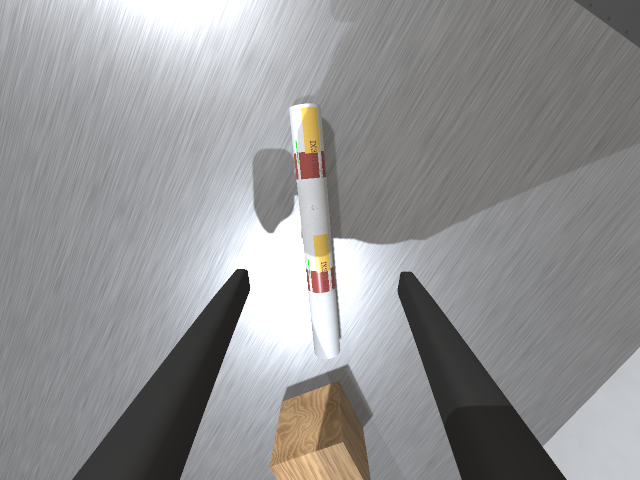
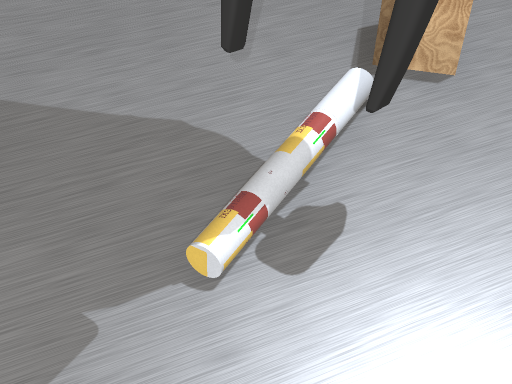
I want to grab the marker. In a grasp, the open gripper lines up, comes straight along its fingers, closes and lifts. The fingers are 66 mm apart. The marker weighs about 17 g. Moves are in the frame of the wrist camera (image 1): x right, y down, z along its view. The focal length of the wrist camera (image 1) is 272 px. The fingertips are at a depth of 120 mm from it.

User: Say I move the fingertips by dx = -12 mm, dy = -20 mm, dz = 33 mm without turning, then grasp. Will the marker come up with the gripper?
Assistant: Yes.

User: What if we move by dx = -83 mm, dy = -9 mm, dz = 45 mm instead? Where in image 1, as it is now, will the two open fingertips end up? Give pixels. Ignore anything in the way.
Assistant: [131, 253] and [239, 254]

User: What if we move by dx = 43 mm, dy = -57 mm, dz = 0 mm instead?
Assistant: [346, 150] and [496, 151]

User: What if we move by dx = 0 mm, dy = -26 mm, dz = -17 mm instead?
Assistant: [237, 218] and [411, 220]

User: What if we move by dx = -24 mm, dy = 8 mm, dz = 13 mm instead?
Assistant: [207, 291] and [342, 293]
